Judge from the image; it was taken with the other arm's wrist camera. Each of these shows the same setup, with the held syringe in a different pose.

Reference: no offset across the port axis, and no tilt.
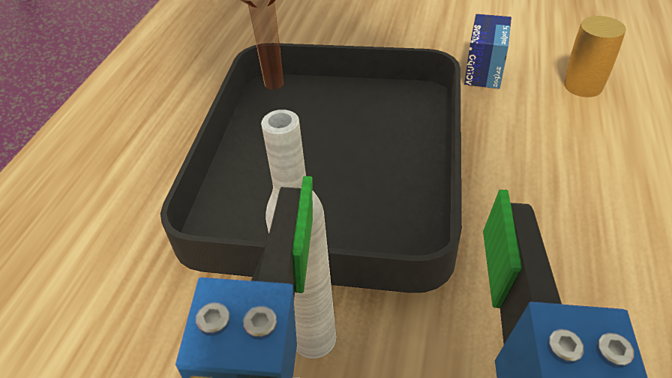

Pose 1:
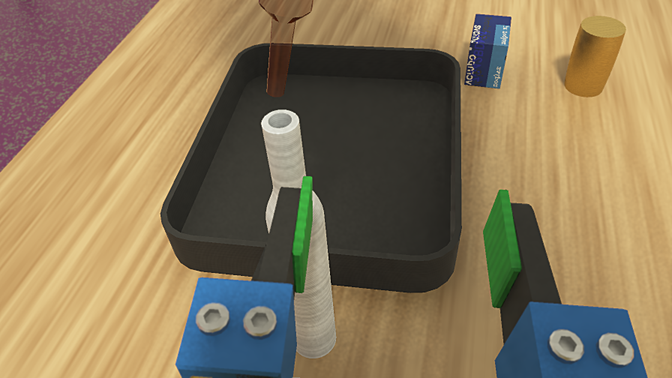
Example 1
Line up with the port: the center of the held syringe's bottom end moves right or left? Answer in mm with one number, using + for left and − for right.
0.0
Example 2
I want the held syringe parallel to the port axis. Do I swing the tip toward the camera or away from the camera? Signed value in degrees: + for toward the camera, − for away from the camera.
-1

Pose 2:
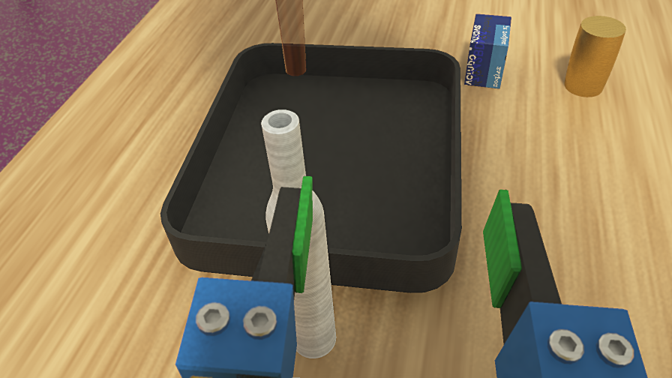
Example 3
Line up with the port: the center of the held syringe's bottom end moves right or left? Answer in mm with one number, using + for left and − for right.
5.0
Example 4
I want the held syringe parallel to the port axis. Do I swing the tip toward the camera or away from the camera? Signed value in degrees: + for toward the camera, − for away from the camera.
2
